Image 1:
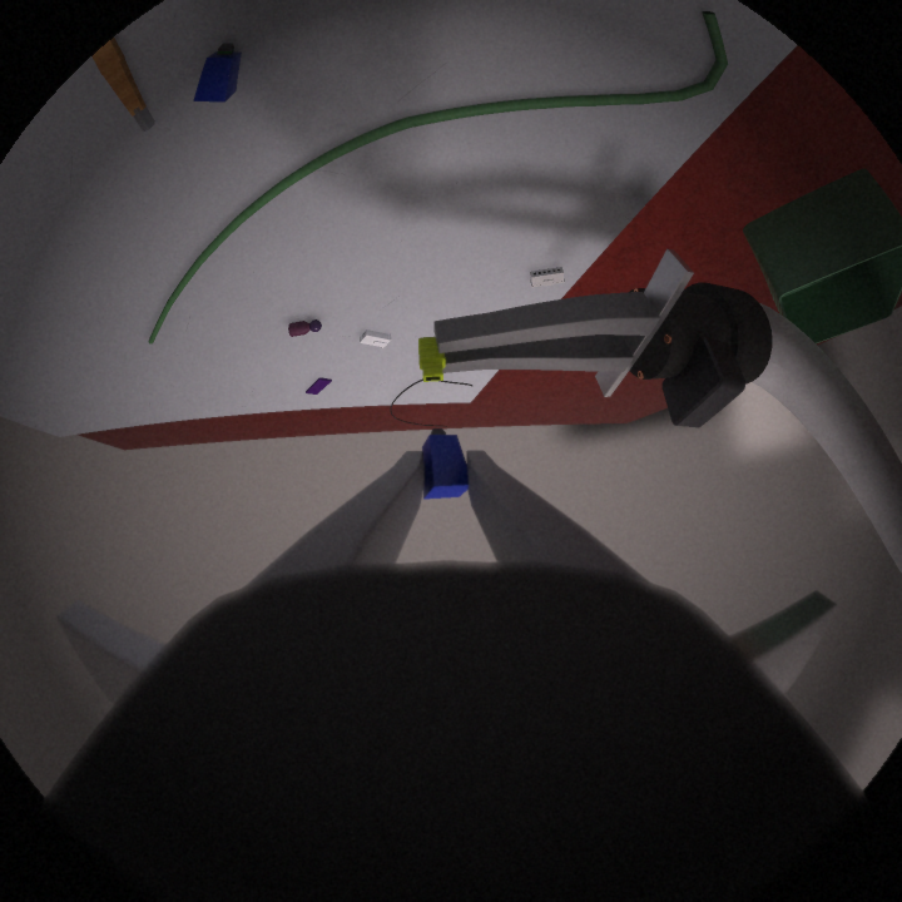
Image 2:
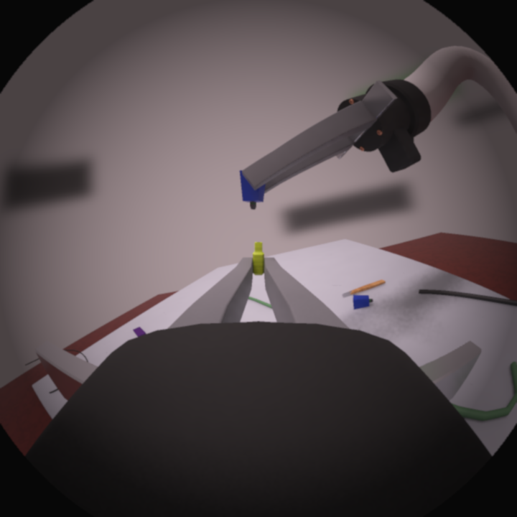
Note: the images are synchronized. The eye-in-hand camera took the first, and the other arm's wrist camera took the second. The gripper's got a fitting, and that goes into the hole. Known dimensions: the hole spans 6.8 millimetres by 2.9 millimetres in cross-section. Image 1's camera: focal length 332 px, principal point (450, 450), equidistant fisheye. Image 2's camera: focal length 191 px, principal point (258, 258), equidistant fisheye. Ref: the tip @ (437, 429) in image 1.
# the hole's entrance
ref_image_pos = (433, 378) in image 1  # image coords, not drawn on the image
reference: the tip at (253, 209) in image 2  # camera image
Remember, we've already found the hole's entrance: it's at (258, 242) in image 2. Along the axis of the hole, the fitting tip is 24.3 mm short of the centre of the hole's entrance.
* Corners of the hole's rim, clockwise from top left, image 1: (425, 377), (440, 376), (440, 379), (425, 380)
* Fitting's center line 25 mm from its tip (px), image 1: (446, 483)
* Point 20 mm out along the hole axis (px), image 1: (435, 416)
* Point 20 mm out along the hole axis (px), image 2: (258, 215)
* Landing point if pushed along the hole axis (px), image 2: (253, 242)
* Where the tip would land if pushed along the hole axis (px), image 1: (434, 383)
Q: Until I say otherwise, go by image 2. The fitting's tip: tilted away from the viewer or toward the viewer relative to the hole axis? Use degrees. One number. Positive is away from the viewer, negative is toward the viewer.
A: 5
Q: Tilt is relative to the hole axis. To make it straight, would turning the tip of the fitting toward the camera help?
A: Yes
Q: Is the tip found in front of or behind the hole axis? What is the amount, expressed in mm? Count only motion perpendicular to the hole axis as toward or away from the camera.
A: In front, 0.2 mm
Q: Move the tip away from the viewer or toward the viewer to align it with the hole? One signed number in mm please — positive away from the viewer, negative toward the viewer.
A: 0.2
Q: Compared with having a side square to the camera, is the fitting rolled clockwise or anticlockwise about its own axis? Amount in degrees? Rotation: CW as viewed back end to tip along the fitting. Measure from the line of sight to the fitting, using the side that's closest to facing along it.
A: Can't tell exactly from this view: somewhere between 36 deg clockwise and 17 deg anticlockwise. A closer look or another angle would help.
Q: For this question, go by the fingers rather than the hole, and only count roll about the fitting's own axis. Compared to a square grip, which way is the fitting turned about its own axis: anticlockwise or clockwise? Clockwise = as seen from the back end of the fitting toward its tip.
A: Clockwise
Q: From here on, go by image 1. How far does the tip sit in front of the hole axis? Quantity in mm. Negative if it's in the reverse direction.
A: -3.9
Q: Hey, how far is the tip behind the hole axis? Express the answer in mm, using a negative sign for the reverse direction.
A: 3.9
